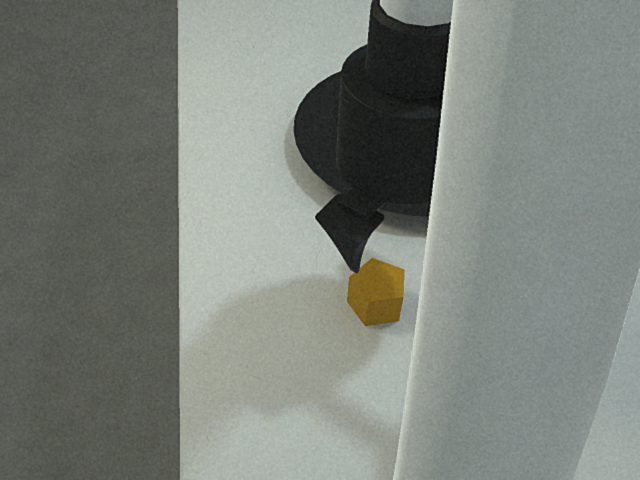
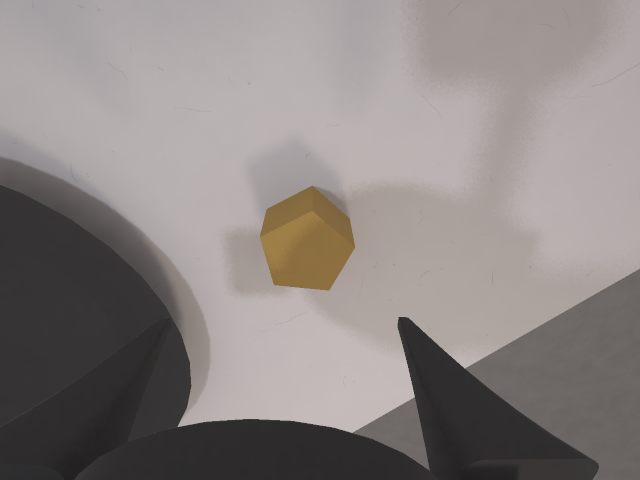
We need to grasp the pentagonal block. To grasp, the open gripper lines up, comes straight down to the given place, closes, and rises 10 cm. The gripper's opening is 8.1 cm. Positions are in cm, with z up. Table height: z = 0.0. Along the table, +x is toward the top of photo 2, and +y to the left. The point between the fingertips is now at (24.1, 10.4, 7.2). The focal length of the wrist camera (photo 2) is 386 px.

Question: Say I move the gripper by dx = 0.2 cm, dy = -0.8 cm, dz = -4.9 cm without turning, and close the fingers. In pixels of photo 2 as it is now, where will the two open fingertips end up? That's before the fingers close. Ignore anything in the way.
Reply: (220, 247) and (394, 247)

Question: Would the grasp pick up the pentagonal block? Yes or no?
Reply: Yes
